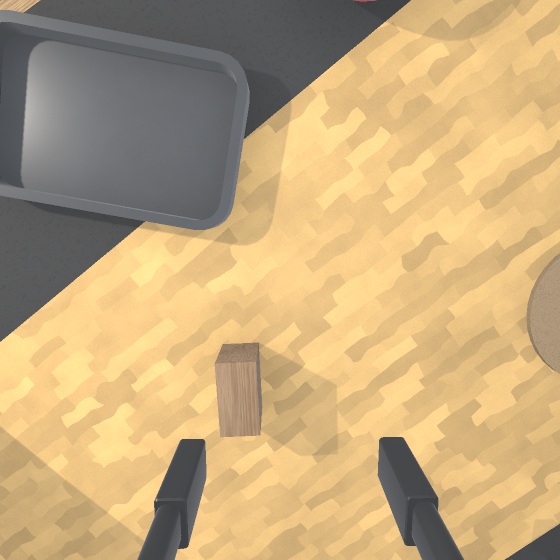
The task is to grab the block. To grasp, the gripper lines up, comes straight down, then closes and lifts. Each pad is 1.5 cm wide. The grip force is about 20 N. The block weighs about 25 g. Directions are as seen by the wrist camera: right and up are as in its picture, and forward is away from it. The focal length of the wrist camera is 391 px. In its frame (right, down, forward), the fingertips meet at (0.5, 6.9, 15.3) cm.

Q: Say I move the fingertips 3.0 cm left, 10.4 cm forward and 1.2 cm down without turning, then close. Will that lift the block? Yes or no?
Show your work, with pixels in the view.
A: Open fingertips: (189, 404) and (291, 403)
Their height above the table: 1.7 cm
Way in: clear.
The fingers overlap it by 1.9 cm from their tips.
Width at the pads: 2.4 cm
Once gripped, the pads press on it head-on.
Weight: about 25 g
Center of mass: (240, 387), 1.2 cm horizontally from the middle of where it's gripped
The pads can hold that.
Answer: Yes

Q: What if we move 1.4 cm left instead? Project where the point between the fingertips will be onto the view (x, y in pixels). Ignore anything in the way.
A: (257, 458)
